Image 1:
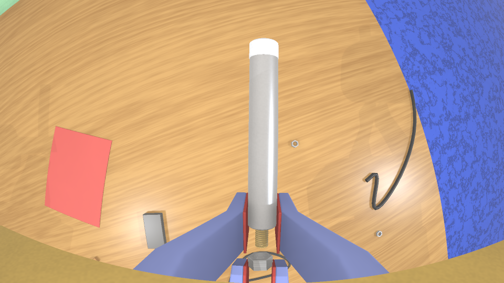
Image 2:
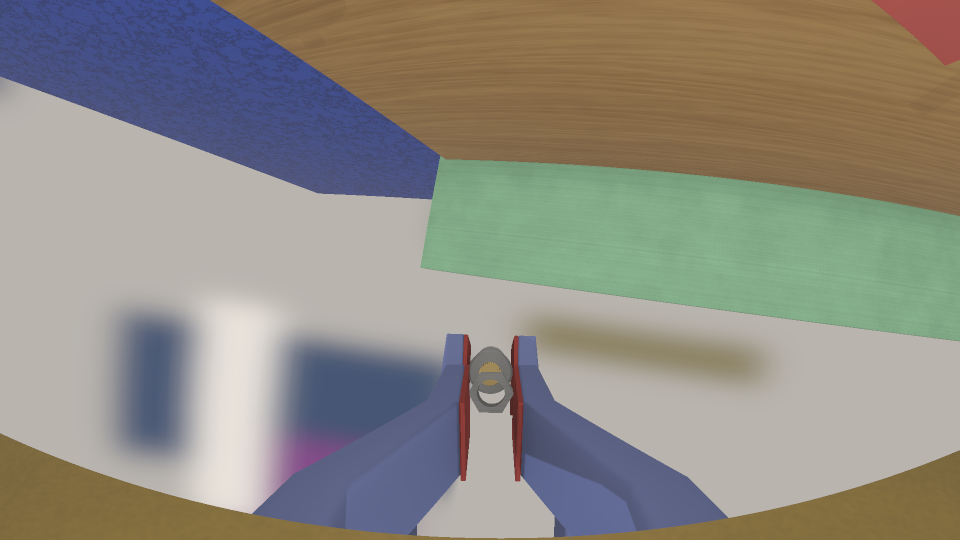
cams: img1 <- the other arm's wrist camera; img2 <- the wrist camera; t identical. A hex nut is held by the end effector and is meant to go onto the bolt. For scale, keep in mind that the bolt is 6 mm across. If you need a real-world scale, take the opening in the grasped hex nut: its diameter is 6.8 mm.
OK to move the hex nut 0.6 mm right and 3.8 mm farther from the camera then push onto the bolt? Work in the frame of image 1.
Not yet. Tilt the hex nut's rear end 3 degrees left, pivoting on its leading end. Then make that move, and slide it straight on.
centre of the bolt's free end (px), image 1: x=261, y=245
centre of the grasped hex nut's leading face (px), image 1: x=260, y=255
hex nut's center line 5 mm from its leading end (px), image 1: x=260, y=265
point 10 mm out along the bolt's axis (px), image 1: x=261, y=264
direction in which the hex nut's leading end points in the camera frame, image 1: [-0.05, -1.00, 0.03]
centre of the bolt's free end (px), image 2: x=490, y=374
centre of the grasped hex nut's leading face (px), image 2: x=492, y=390
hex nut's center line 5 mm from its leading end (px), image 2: x=490, y=393
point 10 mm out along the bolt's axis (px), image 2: x=490, y=377
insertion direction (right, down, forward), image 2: [0.02, 0.15, 0.99]
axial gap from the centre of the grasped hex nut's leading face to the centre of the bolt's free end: 3.3 mm
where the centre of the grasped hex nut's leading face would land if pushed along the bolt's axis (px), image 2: x=492, y=389
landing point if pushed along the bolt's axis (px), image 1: x=260, y=249
